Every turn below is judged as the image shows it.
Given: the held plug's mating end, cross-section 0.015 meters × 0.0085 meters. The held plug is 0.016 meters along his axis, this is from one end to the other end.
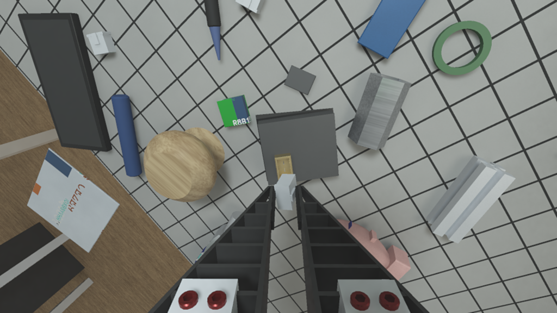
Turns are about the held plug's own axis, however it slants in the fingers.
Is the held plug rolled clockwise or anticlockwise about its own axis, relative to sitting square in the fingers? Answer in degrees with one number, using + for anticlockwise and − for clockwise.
8
